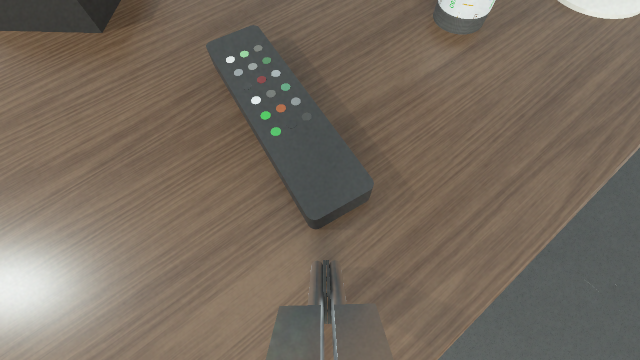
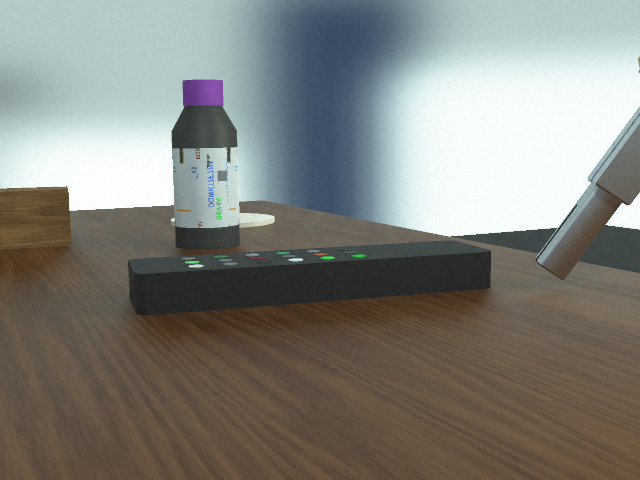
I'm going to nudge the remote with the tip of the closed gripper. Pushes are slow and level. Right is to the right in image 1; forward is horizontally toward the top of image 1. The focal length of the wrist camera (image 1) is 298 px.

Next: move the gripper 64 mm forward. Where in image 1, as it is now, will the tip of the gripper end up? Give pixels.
[325, 174]

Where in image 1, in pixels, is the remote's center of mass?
[280, 113]

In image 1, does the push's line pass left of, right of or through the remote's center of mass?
Right of it

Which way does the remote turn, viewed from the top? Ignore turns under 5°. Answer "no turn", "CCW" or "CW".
CCW

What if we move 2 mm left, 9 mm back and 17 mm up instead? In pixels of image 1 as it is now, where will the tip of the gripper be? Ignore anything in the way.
[322, 286]
